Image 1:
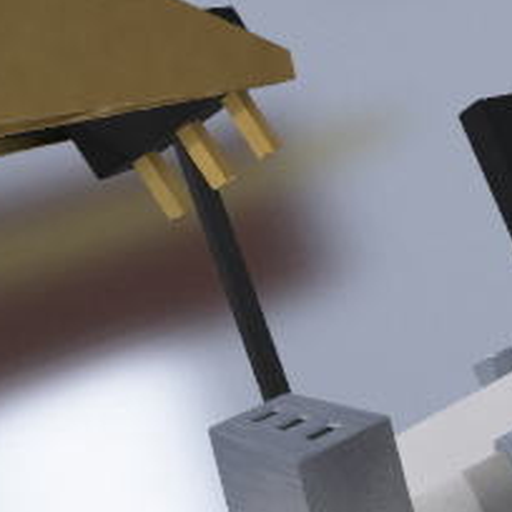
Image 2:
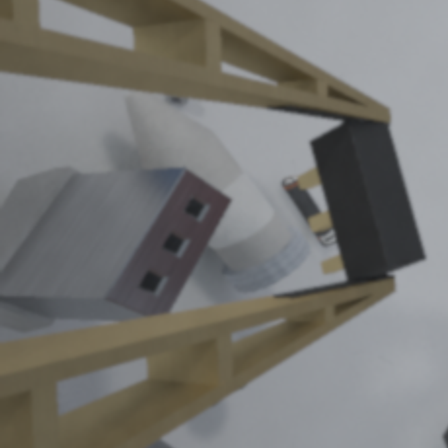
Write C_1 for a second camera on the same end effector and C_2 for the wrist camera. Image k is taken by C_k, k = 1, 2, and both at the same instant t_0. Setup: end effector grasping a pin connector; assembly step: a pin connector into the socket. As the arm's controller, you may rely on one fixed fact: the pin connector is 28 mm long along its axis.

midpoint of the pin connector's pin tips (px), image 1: [225, 183]
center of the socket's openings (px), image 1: [291, 421]
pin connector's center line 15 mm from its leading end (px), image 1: [182, 118]
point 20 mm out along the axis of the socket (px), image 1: [264, 316]
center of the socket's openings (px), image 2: [175, 243]
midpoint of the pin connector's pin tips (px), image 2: [316, 224]
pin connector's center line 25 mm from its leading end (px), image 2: [379, 195]
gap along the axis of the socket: 45.9 mm
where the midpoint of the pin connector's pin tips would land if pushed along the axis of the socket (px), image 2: [190, 227]
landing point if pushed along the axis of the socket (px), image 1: [284, 414]

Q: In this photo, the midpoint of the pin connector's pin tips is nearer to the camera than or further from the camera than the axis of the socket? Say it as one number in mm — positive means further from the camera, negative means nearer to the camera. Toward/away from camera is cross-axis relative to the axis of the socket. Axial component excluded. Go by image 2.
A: +4.2

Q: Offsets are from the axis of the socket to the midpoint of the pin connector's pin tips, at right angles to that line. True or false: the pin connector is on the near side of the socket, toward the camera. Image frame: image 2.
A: False

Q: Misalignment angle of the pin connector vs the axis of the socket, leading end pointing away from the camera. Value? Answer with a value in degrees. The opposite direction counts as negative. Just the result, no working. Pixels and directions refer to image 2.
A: +9

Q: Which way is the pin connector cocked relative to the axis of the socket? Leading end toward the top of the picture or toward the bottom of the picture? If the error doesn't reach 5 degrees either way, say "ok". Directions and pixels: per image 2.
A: down

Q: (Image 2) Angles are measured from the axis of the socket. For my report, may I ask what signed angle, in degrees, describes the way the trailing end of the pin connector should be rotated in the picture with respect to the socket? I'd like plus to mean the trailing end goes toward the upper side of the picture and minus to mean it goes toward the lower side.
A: -16°

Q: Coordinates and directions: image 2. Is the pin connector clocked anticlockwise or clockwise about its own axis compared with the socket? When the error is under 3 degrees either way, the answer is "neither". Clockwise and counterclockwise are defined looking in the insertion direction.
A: anticlockwise

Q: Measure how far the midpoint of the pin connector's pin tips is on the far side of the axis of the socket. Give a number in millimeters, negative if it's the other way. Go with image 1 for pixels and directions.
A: +6.2

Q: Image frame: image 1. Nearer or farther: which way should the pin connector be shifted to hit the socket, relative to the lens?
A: Nearer
